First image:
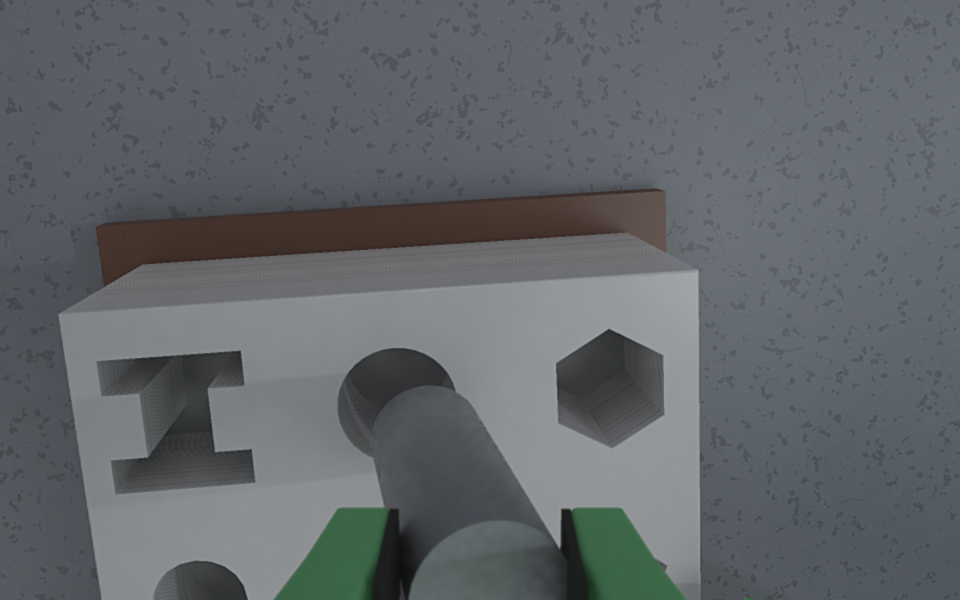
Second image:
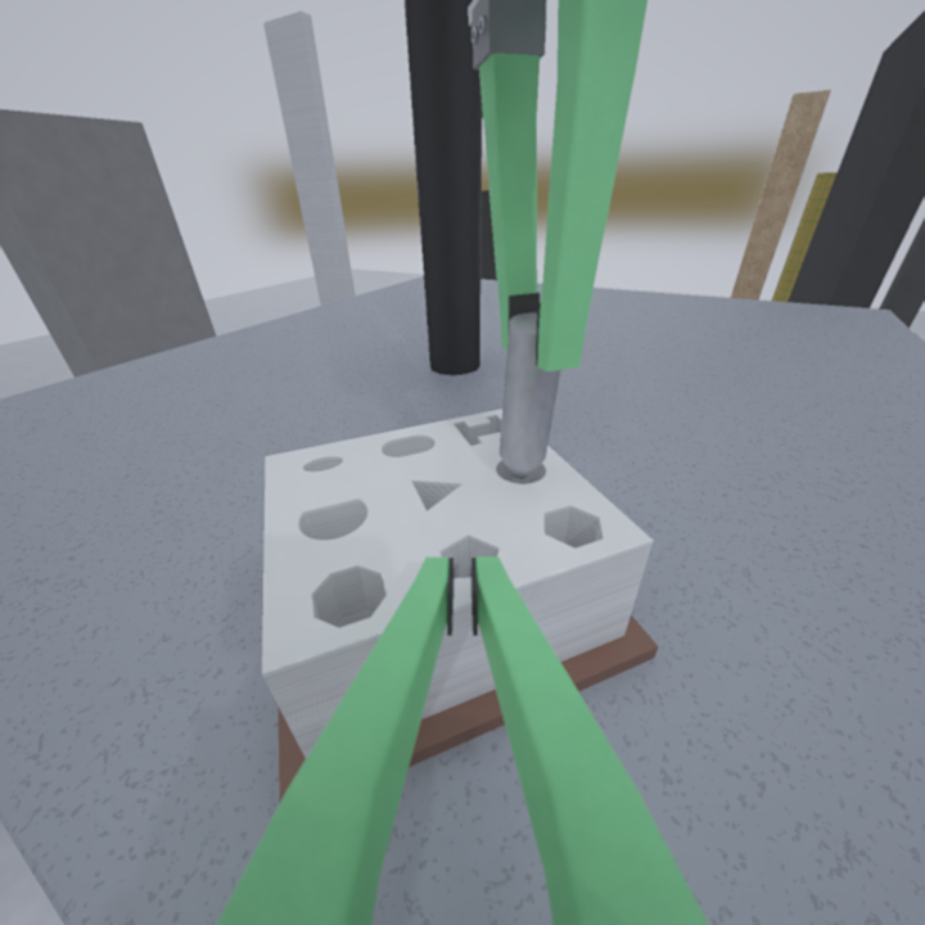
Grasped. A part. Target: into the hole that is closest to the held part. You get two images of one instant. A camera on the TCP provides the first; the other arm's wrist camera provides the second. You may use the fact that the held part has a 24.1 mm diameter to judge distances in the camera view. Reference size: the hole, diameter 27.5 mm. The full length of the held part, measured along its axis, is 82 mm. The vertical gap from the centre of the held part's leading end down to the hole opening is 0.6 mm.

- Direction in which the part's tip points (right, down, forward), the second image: [-0.01, 0.77, 0.63]
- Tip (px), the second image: (519, 474)
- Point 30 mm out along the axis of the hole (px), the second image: (523, 420)
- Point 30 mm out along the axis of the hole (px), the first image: (397, 453)
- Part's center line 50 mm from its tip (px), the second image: (530, 391)
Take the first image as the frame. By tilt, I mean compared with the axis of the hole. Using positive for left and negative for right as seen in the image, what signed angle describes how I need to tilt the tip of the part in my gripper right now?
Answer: -6°
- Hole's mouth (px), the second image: (520, 469)
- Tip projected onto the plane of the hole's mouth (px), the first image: (418, 417)
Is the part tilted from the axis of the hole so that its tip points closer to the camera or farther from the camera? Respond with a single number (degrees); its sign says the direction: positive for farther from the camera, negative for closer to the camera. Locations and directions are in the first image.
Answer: 0
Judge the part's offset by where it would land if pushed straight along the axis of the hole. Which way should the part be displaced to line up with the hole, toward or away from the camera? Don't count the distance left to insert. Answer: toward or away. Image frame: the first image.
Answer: toward
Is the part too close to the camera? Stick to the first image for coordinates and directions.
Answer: No.
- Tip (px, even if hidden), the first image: (418, 418)
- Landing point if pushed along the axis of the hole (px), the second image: (519, 474)
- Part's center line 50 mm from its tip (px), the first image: (455, 508)
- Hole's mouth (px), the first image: (397, 406)
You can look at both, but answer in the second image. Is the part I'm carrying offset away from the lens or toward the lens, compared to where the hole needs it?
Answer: It's offset toward the lens.
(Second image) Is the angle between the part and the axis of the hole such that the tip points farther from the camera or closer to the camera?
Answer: Farther
